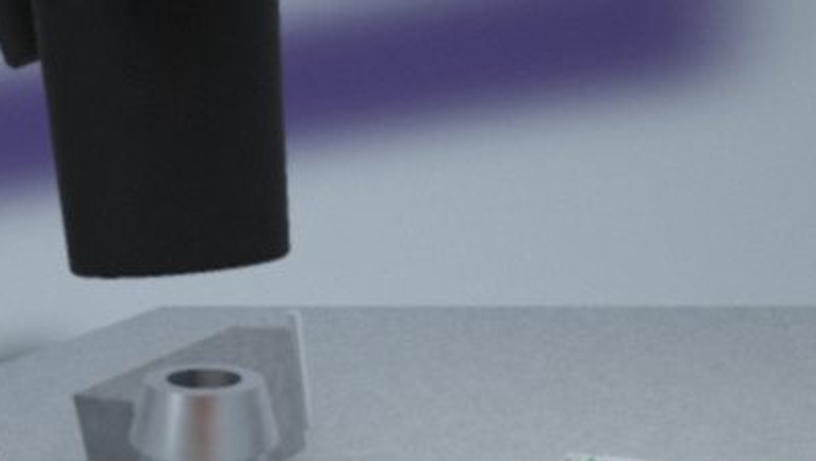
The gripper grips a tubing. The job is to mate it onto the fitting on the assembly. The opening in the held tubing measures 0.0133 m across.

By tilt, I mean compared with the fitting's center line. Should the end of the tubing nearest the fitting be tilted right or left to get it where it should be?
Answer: left

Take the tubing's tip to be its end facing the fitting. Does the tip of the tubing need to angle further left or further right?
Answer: Further left

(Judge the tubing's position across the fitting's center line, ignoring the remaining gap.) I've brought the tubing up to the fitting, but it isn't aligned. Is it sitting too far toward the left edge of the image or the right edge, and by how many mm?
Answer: The left edge, 2 mm

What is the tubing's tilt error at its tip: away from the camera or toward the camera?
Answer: The tip is off by 2° toward the camera.

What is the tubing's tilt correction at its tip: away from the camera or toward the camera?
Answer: The tip needs 2° away from the camera.

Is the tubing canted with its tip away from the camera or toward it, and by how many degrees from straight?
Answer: Tip toward the camera, 2°

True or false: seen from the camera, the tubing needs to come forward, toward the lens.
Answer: False
